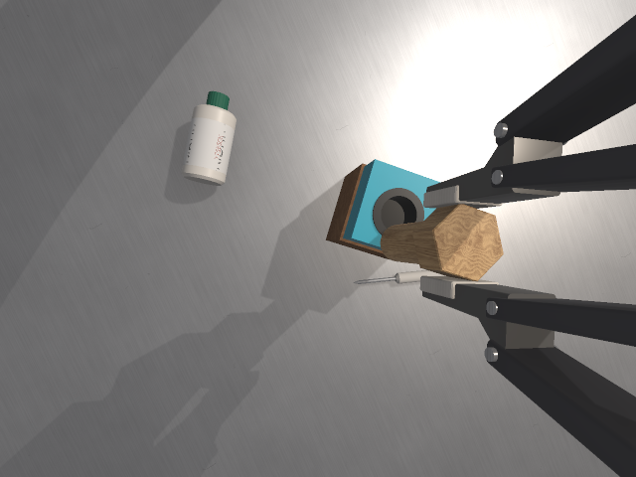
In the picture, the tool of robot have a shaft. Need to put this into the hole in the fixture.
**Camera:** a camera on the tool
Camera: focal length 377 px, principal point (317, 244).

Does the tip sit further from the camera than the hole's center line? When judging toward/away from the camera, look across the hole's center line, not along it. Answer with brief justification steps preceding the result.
Tip at (397, 243), hole at (399, 214)
Gap along the axis ≈ 2.1 mm
Pushed straight in, it lands at (396, 243)
Its miss has a component of 4.6 px nearer to the camera
Scale that way ≈ 1.59 px/mm
Offset = 4.6 / 1.59 = 2.9 mm
Answer: no
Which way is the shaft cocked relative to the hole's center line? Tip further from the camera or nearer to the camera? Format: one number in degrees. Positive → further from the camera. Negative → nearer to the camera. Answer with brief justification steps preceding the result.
If it were straight, the shaft would be seen about 21° from end-on
It's seen about 22° from end-on
Its back end leans 22 - 21 = 1° further from the camera, so its tip points nearer to the camera
Answer: -1
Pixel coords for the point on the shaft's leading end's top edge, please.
(396, 224)
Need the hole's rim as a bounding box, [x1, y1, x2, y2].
[380, 195, 416, 233]
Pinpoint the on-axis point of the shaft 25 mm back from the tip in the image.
(415, 243)
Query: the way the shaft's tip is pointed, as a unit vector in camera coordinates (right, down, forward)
[-0.17, 0.00, 0.99]
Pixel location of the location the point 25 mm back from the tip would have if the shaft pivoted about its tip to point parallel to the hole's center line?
(414, 243)
